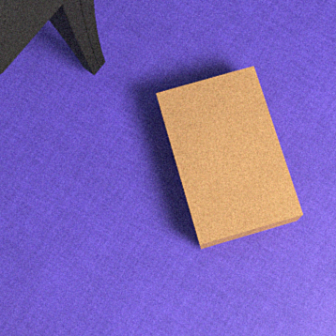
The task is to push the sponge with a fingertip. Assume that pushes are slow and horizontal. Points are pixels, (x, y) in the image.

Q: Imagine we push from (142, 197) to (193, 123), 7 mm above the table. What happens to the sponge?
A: It slides, and turns clockwise by about 25° (seen from above).
